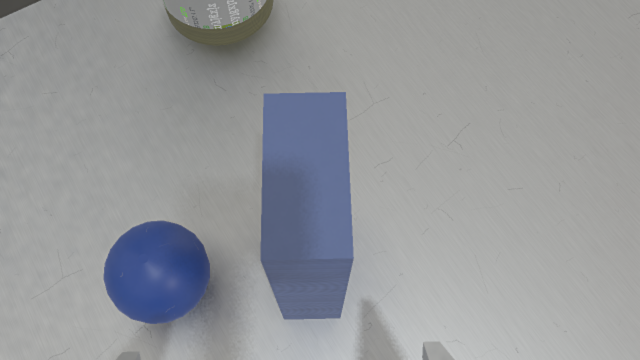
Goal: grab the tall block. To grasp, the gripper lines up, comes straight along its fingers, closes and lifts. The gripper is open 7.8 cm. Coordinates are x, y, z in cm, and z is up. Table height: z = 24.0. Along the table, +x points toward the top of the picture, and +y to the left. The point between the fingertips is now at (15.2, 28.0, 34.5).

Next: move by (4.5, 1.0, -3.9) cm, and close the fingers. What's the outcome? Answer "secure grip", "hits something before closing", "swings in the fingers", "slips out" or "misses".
secure grip

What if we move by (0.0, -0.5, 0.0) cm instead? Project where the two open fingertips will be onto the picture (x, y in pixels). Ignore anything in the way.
(160, 359) and (442, 349)

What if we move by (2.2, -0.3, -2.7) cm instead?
(180, 297) and (412, 289)

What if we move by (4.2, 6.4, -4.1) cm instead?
(15, 249) and (224, 242)

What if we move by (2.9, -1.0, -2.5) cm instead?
(203, 274) and (434, 267)
